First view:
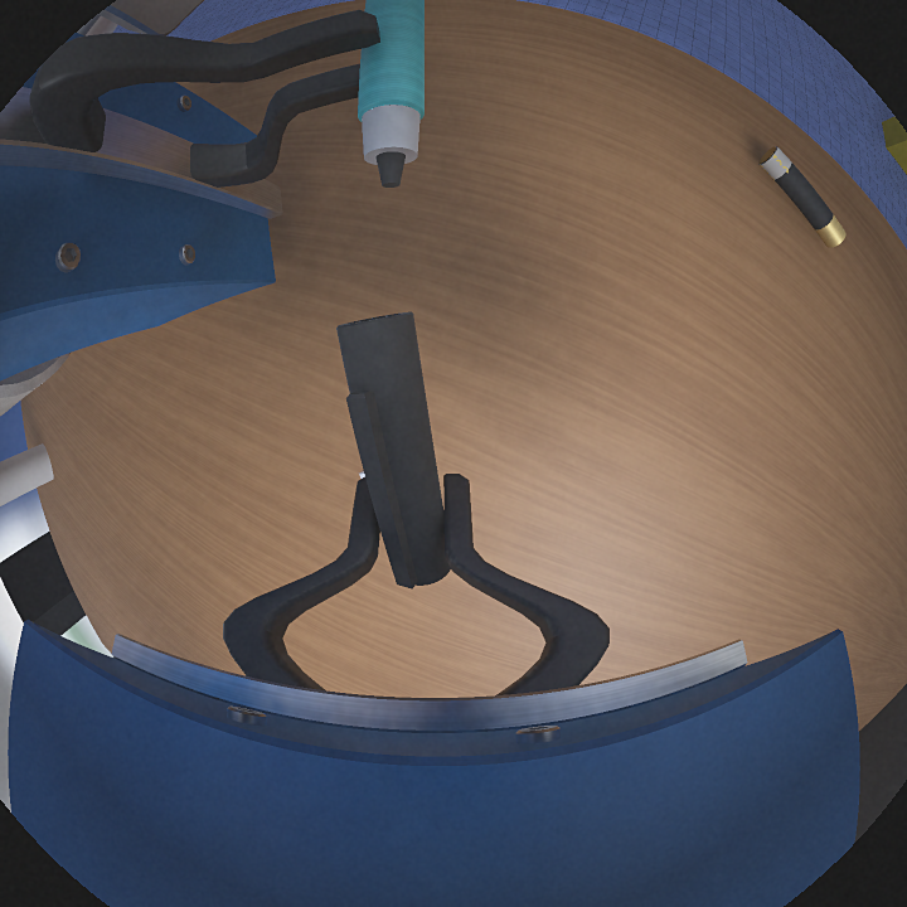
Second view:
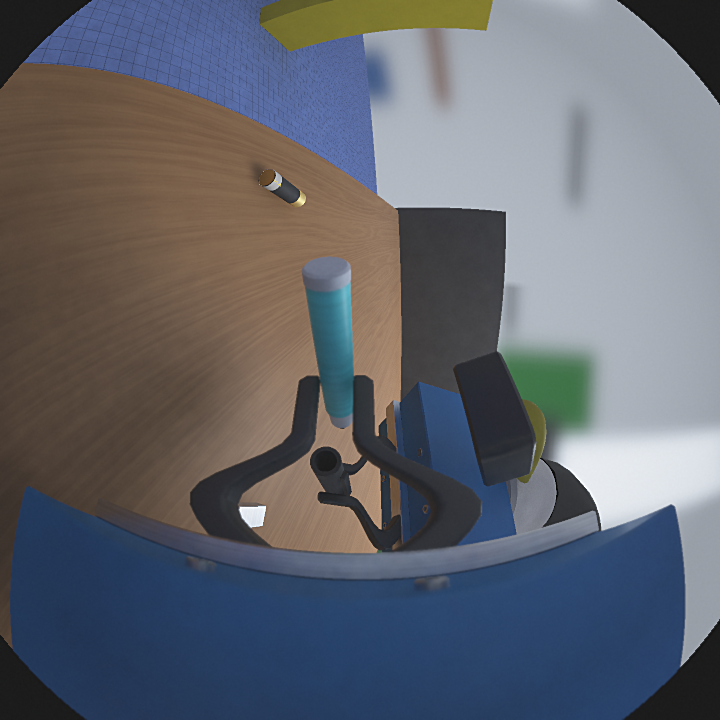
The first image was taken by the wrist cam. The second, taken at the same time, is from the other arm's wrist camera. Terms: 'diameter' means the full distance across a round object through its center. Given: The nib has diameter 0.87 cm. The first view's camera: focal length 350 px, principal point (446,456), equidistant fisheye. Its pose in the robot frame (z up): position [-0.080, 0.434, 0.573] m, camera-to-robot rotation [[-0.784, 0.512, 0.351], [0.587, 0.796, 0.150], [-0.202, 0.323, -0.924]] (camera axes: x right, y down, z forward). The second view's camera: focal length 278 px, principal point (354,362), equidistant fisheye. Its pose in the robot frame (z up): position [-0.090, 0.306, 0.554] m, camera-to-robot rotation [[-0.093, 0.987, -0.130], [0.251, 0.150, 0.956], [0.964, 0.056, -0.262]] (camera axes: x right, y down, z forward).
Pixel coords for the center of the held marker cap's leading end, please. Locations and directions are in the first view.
(374,318)

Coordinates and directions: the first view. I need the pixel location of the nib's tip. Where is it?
(390,185)

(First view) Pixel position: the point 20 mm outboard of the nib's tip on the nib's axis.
(394,313)

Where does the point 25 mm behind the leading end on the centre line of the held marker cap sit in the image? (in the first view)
(398,448)

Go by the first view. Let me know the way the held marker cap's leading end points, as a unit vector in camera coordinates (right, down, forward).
[-0.13, -0.89, -0.44]

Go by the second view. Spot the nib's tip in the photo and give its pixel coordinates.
(342,426)

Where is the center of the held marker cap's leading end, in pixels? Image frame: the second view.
(325,460)

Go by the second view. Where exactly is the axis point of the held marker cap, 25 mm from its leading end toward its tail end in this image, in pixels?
(331,476)

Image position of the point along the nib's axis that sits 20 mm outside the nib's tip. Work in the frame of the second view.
(345,450)

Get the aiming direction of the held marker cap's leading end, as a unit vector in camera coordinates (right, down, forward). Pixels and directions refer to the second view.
[-0.03, -0.62, -0.78]

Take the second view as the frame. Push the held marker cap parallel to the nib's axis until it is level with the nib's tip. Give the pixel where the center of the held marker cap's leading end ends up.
(318,436)

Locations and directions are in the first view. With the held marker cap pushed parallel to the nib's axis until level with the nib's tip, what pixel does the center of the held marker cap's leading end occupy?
(370,201)

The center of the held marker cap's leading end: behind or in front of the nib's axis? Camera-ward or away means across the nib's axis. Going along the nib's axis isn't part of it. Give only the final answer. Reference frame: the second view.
In front

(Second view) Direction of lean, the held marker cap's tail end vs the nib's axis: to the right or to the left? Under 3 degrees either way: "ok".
ok

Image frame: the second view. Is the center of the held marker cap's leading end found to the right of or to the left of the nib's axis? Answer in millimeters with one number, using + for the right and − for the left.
-9.1

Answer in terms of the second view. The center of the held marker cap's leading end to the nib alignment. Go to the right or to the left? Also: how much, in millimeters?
9.1 mm right

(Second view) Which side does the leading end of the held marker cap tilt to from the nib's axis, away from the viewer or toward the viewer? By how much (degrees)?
6.1 degrees toward

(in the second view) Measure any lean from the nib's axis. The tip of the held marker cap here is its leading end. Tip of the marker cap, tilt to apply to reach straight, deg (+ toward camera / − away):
-6.1°
